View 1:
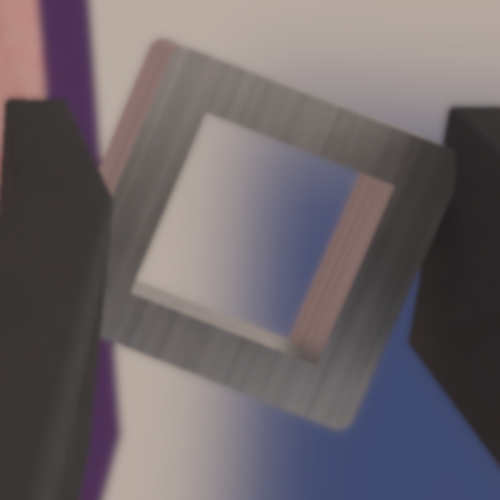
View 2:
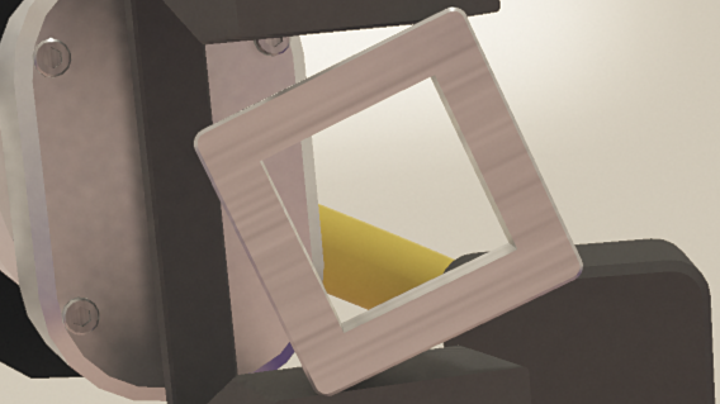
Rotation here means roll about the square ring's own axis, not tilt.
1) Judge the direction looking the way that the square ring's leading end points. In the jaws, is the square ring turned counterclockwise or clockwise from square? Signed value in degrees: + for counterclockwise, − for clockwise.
-21
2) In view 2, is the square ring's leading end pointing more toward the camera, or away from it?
toward
